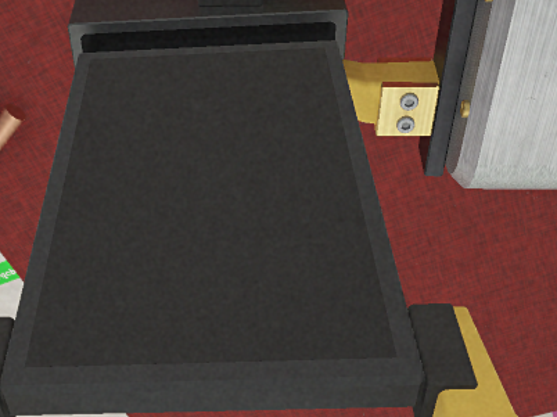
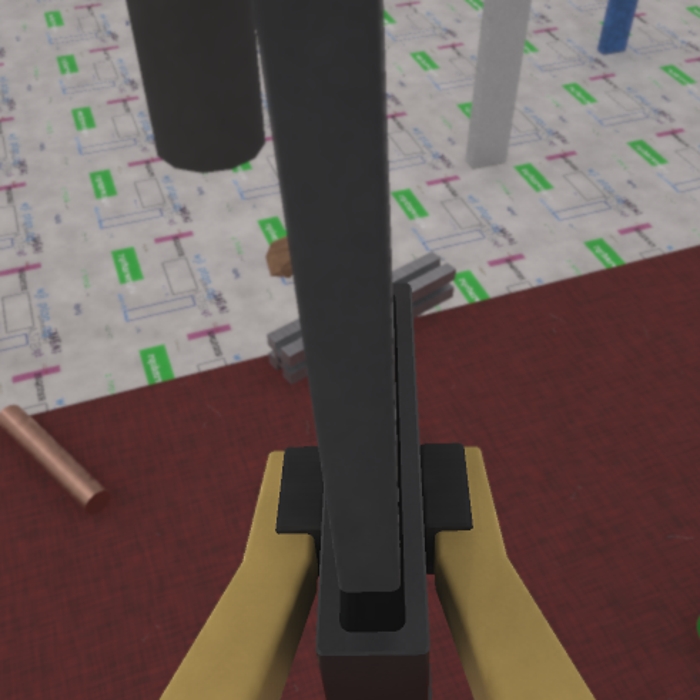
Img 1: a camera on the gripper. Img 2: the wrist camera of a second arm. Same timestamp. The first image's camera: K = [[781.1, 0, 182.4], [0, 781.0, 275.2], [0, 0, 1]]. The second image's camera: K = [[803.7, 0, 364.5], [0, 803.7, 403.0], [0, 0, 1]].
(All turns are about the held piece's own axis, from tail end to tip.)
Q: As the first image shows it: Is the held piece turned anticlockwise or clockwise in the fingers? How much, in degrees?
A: 0 degrees
